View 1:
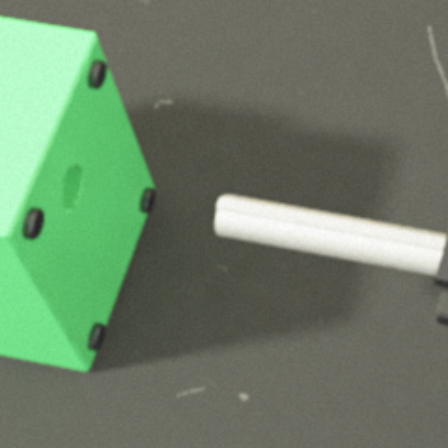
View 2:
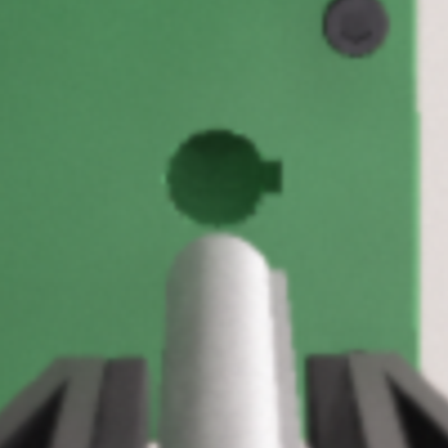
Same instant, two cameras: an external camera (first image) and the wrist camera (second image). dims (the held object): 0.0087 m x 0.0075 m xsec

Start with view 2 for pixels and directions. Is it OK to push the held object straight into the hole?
Yes. It's lined up and straight, so push it straight in.
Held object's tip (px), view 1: x=221, y=214
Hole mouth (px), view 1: x=73, y=187
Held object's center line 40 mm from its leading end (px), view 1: x=431, y=253
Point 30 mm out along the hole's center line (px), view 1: x=225, y=214
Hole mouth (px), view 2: x=216, y=179
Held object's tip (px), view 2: x=217, y=283
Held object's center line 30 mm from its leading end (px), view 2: x=218, y=429
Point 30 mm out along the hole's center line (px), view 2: x=217, y=286
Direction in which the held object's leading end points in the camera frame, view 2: [0.01, -0.10, 0.99]
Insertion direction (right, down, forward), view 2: [0.01, -0.11, 0.99]
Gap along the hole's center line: 29.3 mm
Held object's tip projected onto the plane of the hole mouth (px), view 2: x=216, y=178
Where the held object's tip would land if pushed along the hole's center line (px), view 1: x=72, y=187
